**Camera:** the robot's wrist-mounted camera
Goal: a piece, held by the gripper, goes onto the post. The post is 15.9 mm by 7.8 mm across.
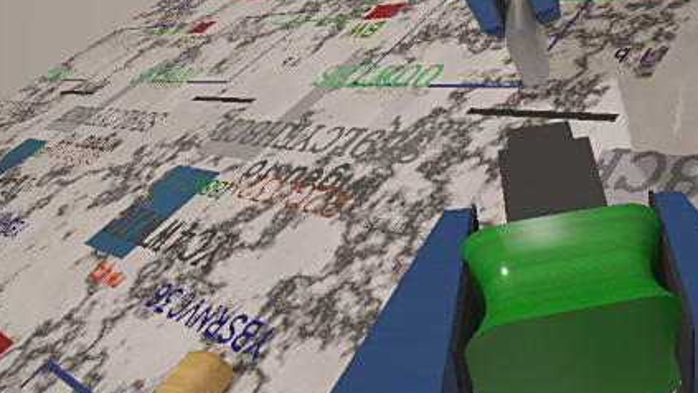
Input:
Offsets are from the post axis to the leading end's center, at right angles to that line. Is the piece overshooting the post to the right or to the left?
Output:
right

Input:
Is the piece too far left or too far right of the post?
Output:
right

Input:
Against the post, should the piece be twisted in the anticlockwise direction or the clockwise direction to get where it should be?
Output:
anticlockwise

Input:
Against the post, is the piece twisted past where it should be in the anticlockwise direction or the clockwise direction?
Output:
clockwise

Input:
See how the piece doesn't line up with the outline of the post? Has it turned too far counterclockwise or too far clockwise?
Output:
clockwise

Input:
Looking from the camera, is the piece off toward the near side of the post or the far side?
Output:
Far side

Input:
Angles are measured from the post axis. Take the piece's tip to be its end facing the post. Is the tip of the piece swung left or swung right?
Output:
It's swung left.

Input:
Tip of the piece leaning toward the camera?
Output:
Yes
